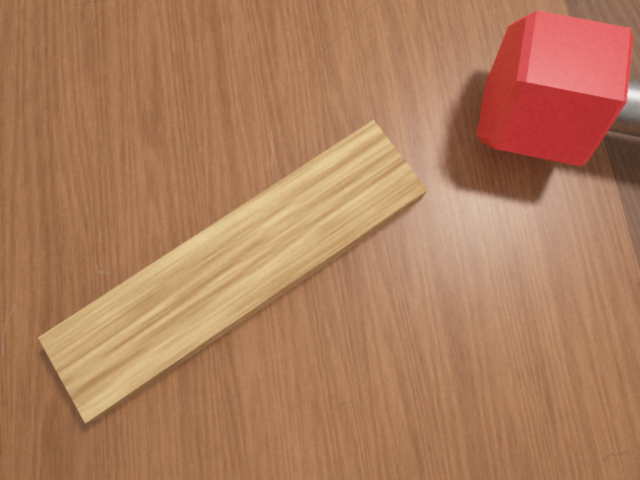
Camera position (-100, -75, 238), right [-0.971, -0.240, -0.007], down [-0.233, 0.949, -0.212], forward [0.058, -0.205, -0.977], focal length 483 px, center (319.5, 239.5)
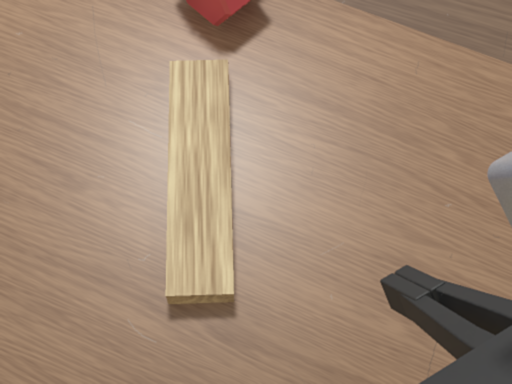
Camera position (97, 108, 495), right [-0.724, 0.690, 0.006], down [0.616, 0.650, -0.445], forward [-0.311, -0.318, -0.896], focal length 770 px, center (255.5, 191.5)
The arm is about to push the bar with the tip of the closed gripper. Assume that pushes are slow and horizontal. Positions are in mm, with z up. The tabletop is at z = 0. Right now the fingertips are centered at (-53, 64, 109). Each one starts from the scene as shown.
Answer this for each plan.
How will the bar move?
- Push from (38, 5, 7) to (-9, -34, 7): It slides along with almost no turn.
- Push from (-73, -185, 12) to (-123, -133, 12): It slides, and turns clockwise by about 35° (seen from above).
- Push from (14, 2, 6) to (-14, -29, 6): It slides along with almost no turn.
